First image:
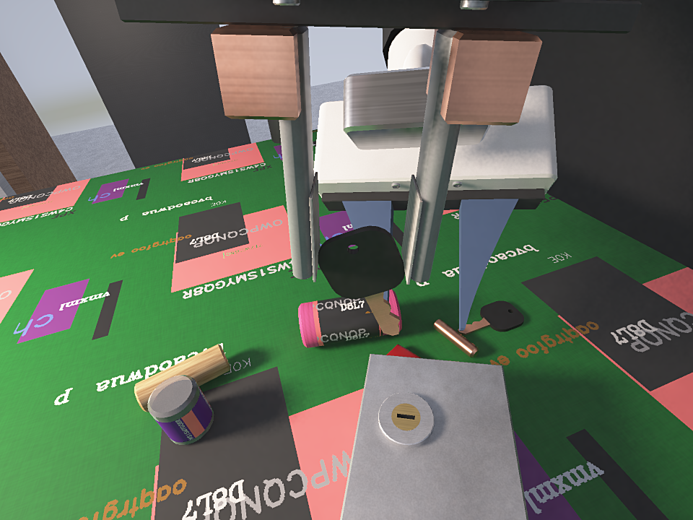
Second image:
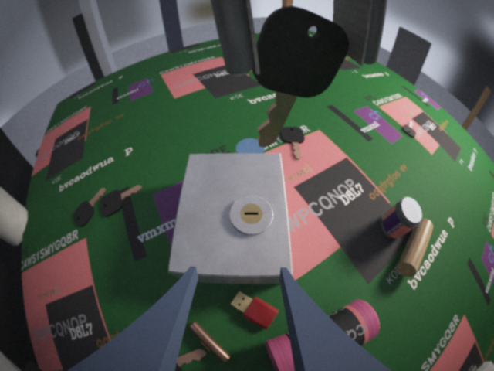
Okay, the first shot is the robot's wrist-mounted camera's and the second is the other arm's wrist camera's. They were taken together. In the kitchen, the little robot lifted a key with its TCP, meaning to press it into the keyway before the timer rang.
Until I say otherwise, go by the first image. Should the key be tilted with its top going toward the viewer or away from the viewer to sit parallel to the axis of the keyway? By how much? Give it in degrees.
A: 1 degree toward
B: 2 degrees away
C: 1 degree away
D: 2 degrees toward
B

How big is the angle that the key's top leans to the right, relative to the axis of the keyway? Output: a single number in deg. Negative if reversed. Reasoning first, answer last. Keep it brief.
Lower end at (395, 333)
50 mm back along its center line: (349, 240)
If it were straight, that would be at (390, 231)
The difference has a component of 41.2 px to the left
At about 2.98 px/mm, that's 41.2 / 2.98 = 13.8 mm
Its top leans asin(13.8 / 50) = 16° that way, so its lower end points to the right
Answer: -16

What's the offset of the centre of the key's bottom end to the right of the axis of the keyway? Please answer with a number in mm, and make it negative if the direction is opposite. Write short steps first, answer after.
Lower end at (395, 333), keyway at (405, 416)
Gap along the axis ≈ 62.2 mm
Pushed straight in, it lands at (399, 414)
Its miss has a component of 6.7 px to the left
Scale that way ≈ 1.96 px/mm
Offset = 6.7 / 1.96 = 3.4 mm
Answer: -3.4

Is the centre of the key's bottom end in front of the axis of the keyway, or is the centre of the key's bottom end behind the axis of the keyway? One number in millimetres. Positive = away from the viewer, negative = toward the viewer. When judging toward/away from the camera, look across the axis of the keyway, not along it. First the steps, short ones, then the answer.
The first image: lower end at (395, 333), keyway at (405, 416)
The second image: lower end at (261, 145), keyway at (251, 213)
Let g be the gap along the axis, d the offset away from the first image's camera, and s the offset to the right in the first image
s ≈ -3.4 mm
In the first image it looks 31.7 mm out along the axis: 0.49 g + 0.87 d + 0.01 s = 31.7
In the second image it looks 26.9 mm out along the axis: 0.44 g - 0.89 d - 0.12 s = 26.9
Solving: g = 62.6 mm, d = 1.2 mm
Answer: 1.2
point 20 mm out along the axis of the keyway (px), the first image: (405, 394)
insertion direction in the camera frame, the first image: [0.11, 0.80, 0.60]
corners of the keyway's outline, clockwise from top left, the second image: (244, 212), (258, 212), (258, 215), (244, 215)
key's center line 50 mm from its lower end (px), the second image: (316, 23)
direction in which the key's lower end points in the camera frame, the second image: [-0.27, 0.59, 0.77]
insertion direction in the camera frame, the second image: [0.01, 0.56, 0.83]
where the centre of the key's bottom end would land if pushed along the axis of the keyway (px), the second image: (256, 214)

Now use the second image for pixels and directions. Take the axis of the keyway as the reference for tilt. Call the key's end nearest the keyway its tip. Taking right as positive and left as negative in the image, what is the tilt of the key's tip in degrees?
-16°

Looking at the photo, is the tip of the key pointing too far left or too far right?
It's pointing too far left.
